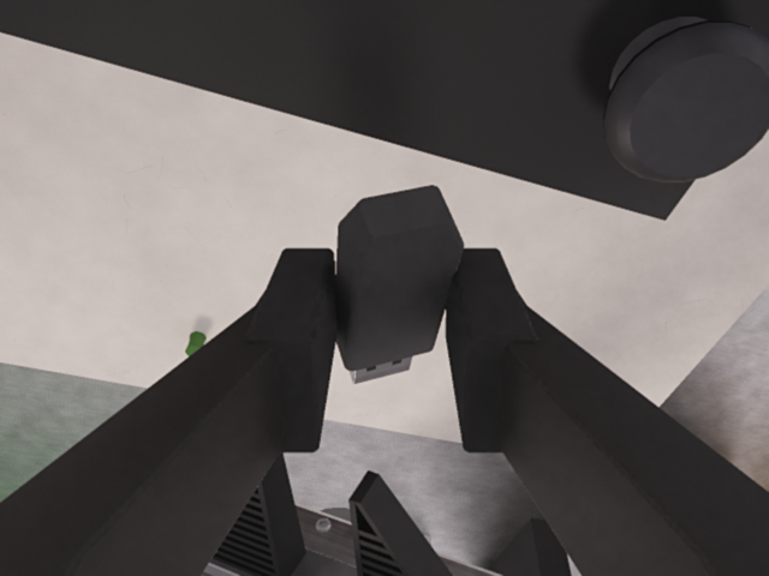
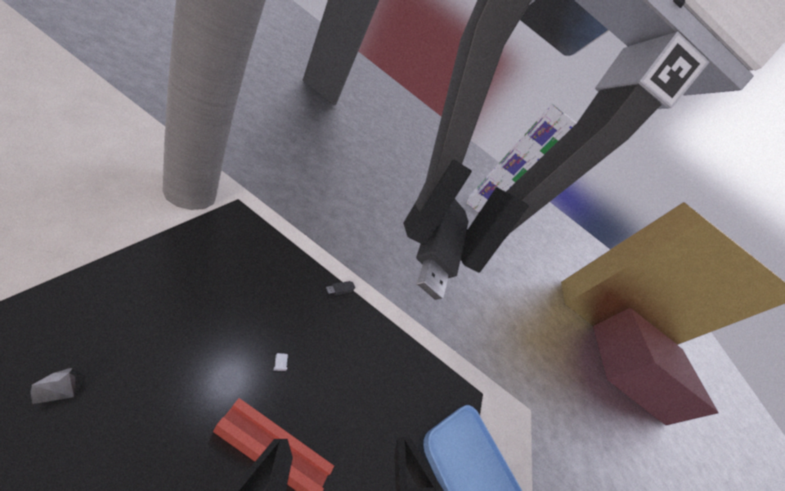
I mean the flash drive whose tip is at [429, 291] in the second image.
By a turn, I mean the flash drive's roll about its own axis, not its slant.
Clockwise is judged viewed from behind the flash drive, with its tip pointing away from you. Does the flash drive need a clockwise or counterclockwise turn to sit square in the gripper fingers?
Clockwise
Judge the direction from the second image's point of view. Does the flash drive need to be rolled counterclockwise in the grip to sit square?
Yes
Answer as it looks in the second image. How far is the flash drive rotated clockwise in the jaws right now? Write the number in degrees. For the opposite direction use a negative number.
18.2
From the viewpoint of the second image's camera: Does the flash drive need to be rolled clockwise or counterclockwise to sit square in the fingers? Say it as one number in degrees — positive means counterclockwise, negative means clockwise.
18.2
